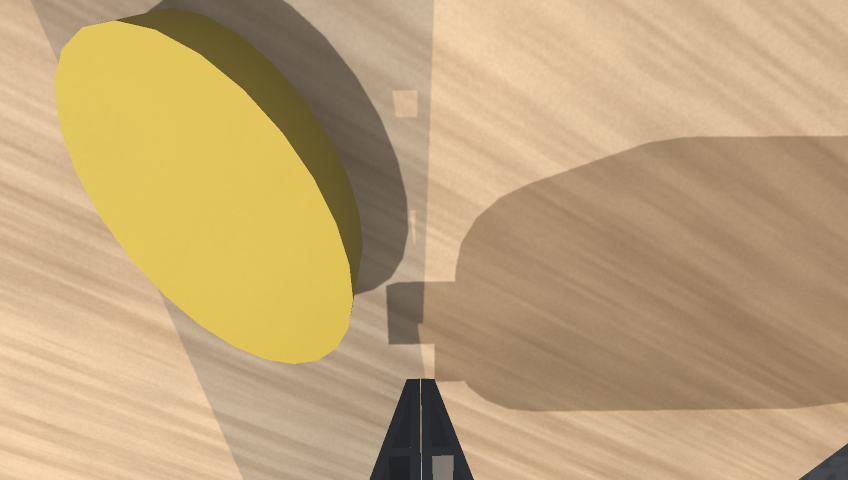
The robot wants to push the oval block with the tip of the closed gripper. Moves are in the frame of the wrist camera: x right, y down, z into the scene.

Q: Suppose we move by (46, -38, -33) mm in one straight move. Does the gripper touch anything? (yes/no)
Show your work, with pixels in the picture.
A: Path of the gripper's tip: (420, 403) to (700, 229)
Height above the table: 13 mm to 24 mm
Nothing is in the way.
Answer: no

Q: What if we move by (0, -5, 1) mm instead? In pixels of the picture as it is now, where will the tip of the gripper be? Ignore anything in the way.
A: (420, 377)
